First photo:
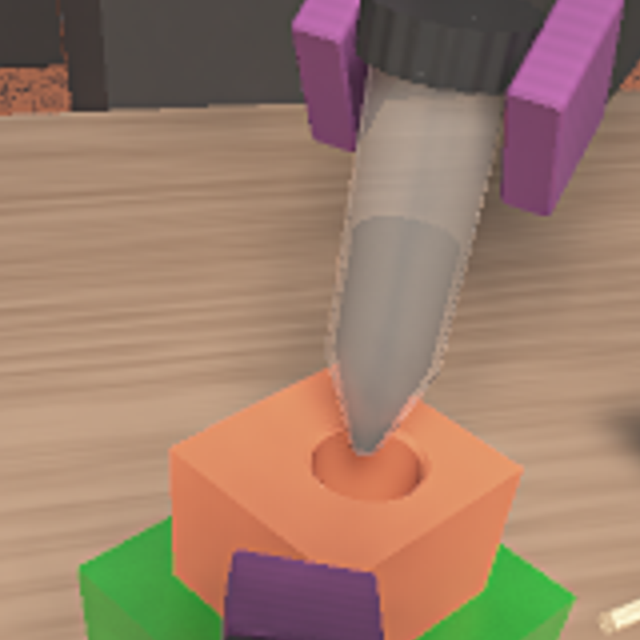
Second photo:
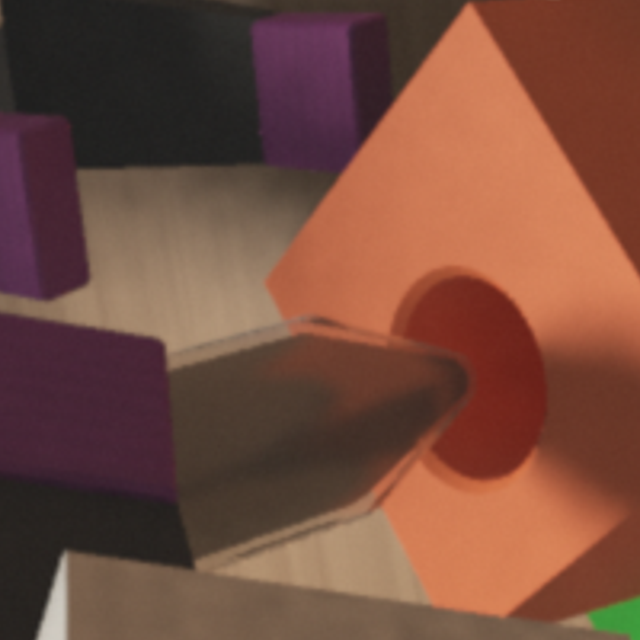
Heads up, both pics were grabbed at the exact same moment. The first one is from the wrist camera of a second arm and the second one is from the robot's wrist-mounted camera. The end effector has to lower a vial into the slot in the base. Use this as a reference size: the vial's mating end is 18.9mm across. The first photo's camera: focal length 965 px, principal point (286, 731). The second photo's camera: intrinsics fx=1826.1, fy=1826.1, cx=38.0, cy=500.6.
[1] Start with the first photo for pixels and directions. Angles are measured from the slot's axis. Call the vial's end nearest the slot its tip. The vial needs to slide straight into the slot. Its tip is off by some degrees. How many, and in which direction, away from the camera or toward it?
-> 5 degrees, toward the camera.

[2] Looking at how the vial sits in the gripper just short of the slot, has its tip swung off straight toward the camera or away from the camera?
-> Its tip has swung 5° toward the camera.

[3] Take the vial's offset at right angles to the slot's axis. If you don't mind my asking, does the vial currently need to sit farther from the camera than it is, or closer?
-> closer

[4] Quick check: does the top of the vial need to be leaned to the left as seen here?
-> Yes.
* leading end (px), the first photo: (364, 449)
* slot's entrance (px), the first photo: (367, 459)
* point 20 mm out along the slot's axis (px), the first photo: (384, 358)
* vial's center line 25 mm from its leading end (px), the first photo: (392, 310)
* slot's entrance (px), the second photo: (462, 381)
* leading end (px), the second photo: (458, 377)
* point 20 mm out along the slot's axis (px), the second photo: (295, 417)
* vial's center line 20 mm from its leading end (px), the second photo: (300, 427)
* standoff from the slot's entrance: 1 mm
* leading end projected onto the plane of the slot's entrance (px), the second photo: (470, 374)
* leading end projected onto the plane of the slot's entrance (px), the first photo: (363, 455)
